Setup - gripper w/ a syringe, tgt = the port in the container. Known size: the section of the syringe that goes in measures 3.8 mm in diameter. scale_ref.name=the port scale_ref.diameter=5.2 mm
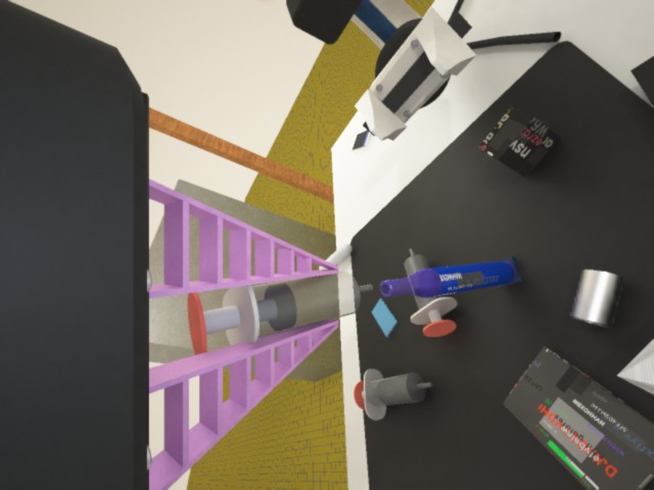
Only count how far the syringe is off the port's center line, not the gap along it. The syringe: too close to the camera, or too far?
Too far
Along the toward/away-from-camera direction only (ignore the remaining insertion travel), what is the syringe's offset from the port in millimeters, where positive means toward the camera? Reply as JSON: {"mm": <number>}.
{"mm": -6.7}
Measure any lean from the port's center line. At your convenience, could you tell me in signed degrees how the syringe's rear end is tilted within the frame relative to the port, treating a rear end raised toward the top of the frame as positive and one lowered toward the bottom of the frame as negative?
-4°
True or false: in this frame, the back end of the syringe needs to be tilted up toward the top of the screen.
True
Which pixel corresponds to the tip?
(371, 287)
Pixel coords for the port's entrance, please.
(385, 289)
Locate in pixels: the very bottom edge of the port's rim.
(386, 294)
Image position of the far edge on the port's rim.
(381, 289)
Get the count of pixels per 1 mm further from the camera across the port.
1.4
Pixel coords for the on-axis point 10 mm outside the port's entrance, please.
(370, 291)
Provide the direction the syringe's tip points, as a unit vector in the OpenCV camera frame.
[0.83, -0.08, 0.55]
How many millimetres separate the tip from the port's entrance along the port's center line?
3.2 mm
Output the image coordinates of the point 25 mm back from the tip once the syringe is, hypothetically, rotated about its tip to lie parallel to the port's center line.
(329, 292)
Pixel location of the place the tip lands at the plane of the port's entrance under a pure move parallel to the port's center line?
(375, 286)
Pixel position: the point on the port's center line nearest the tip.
(380, 289)
